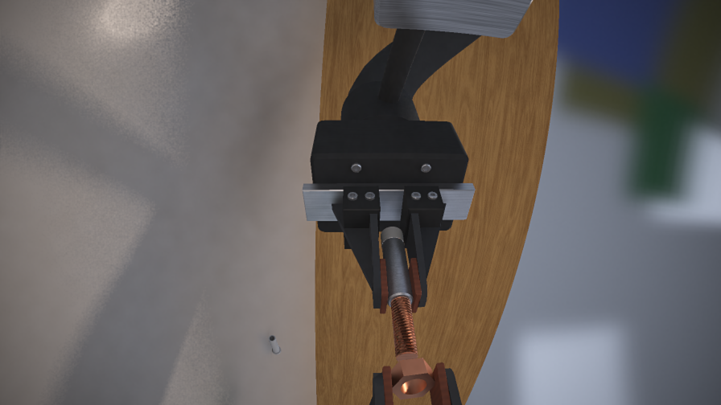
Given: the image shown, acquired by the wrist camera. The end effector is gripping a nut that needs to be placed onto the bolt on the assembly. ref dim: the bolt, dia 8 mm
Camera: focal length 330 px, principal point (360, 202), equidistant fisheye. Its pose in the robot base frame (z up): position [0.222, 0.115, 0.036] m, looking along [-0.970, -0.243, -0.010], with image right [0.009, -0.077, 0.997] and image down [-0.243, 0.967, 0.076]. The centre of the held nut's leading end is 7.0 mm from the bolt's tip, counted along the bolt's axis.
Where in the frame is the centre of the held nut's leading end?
(409, 371)
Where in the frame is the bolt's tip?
(407, 358)
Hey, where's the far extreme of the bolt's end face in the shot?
(407, 363)
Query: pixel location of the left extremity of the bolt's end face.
(396, 359)
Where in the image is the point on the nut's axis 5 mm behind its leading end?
(412, 382)
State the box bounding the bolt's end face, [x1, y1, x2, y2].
[396, 352, 418, 363]
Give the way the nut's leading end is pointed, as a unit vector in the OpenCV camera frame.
[-0.10, -0.36, 0.93]
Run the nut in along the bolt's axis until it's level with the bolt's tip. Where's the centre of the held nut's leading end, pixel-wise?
(407, 353)
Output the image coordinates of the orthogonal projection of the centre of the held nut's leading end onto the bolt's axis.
(409, 375)
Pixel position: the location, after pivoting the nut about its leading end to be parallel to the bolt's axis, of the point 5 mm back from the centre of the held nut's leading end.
(410, 384)
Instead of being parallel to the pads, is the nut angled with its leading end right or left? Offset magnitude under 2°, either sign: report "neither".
Left
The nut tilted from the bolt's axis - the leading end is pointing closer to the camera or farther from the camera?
Farther
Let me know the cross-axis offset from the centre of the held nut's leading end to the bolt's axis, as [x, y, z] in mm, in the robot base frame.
[-2.6, 2.3, 0.5]
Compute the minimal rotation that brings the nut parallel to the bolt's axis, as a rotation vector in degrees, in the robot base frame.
[-4, 2, 13]
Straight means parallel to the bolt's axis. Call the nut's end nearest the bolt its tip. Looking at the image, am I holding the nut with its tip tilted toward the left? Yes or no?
Yes
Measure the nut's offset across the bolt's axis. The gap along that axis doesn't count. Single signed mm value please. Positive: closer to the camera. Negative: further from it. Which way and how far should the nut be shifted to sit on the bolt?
-3.5
